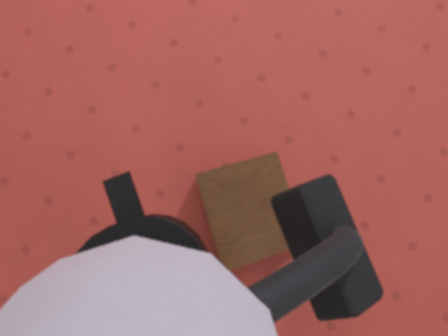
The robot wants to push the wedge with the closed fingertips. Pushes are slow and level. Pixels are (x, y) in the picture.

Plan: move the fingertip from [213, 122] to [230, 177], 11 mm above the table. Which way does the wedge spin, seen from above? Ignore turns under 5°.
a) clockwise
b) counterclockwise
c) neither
c
